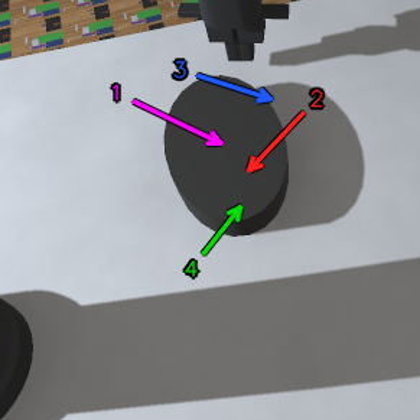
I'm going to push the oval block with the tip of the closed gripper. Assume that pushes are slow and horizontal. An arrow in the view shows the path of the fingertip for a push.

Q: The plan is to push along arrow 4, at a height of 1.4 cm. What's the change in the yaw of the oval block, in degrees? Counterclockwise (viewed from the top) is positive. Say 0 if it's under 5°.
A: 14
